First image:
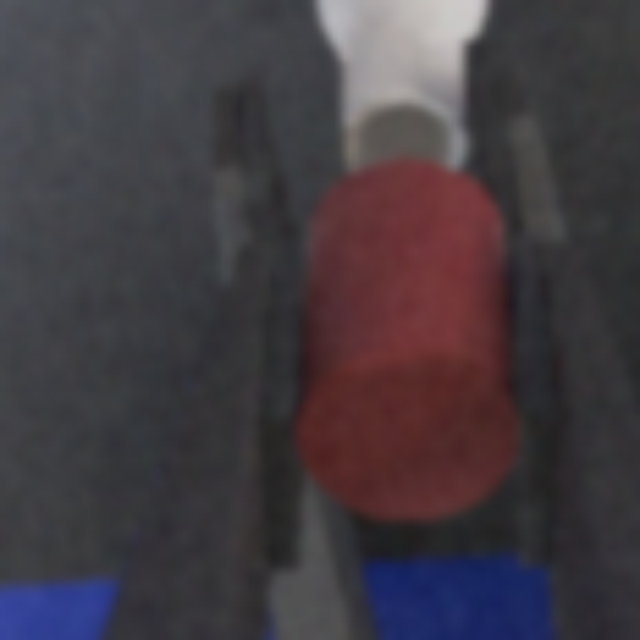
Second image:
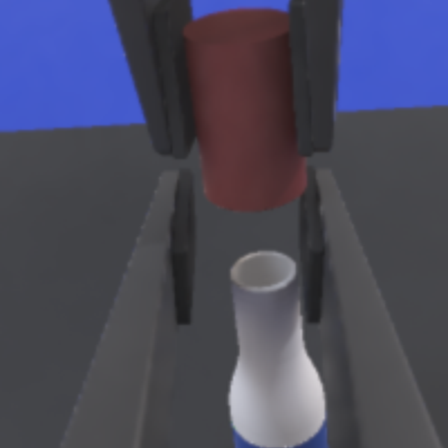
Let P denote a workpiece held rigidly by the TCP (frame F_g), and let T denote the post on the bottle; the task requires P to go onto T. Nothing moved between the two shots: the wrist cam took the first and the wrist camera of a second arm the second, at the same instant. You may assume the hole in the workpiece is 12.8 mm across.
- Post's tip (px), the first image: x=404, y=145
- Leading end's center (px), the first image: x=406, y=239
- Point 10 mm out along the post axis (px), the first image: x=405, y=202
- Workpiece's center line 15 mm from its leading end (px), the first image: x=407, y=336
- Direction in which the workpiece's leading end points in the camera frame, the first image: [0.01, -0.58, 0.82]
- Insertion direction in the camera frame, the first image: [0.00, -0.61, 0.79]
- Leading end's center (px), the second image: x=255, y=186
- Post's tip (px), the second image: x=263, y=270
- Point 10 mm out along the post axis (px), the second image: x=258, y=224
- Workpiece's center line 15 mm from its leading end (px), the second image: x=247, y=105
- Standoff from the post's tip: 17.1 mm
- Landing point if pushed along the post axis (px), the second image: x=263, y=267
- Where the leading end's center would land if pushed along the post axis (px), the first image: x=404, y=138

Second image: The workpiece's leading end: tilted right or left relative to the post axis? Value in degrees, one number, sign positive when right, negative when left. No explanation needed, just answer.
0

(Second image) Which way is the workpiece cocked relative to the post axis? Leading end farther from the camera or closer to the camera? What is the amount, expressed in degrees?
2° closer

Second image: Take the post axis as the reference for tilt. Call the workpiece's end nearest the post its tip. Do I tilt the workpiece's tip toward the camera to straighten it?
No.

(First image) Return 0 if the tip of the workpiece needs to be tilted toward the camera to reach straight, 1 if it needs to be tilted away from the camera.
0

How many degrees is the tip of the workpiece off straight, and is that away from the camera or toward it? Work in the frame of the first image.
2°, away from the camera
